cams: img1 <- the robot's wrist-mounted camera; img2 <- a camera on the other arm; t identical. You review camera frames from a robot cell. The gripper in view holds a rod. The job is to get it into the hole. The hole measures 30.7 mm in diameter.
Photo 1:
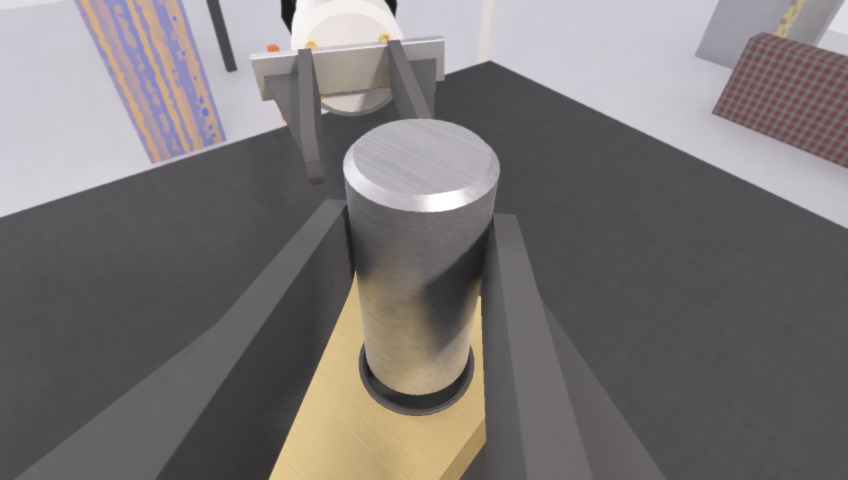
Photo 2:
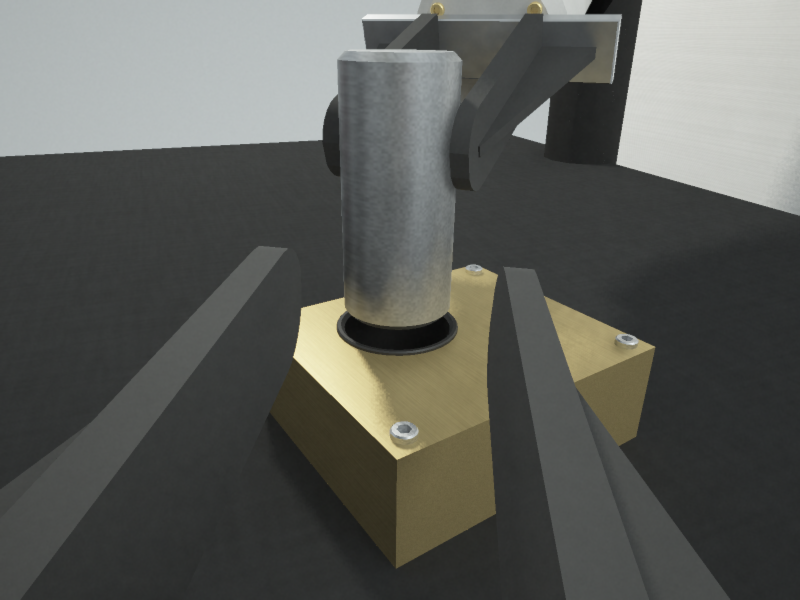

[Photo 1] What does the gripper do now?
It's lined up and straight, so guide it straight in.
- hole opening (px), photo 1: (416, 357)
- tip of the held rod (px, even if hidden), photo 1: (417, 350)
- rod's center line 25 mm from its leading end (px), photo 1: (418, 297)
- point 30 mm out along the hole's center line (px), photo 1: (418, 295)
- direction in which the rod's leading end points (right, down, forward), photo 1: [-0.02, 0.72, 0.69]
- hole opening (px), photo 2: (397, 322)
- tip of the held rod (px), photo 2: (397, 309)
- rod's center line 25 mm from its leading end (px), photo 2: (398, 225)
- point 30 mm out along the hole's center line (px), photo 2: (398, 223)
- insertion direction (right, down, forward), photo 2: [-0.01, 0.91, 0.41]
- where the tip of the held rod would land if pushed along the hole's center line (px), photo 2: (397, 322)
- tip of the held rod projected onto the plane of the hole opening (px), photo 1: (416, 357)
